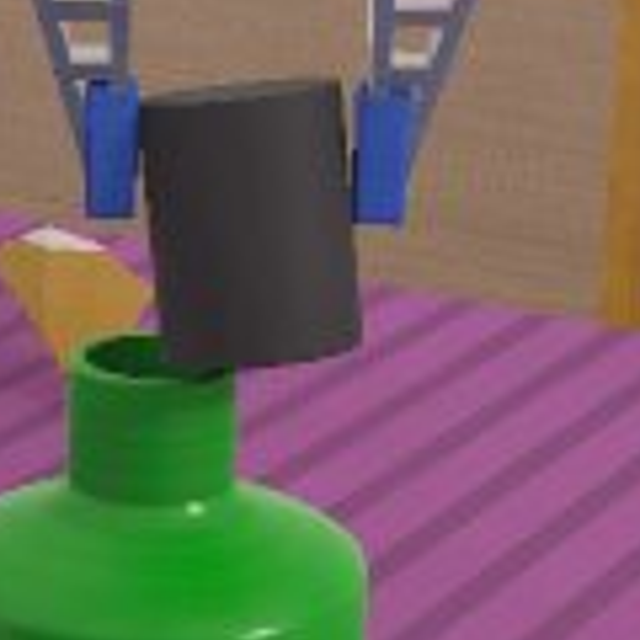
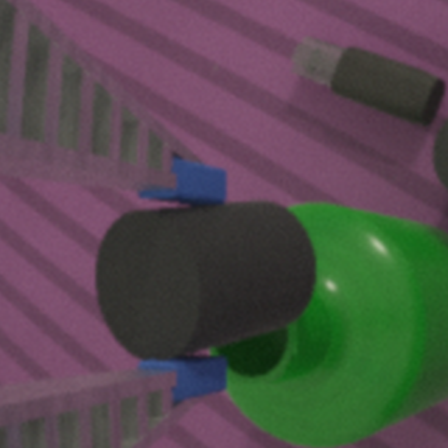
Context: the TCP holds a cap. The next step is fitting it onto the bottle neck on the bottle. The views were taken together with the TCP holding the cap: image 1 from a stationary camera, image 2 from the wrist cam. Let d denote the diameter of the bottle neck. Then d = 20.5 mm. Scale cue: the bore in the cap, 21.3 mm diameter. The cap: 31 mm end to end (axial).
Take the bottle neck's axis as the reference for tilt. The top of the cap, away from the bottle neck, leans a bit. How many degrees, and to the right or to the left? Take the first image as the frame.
7° to the left
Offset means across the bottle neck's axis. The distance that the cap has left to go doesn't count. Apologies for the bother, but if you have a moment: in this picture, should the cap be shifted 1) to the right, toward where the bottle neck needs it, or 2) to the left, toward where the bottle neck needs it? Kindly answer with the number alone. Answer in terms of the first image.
2
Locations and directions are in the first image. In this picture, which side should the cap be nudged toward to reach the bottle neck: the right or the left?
It should be nudged toward the left.
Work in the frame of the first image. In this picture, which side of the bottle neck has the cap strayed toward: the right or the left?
It has strayed toward the right.
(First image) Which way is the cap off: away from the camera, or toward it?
toward
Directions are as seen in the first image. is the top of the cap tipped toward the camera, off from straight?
no
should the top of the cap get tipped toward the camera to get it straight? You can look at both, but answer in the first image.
yes
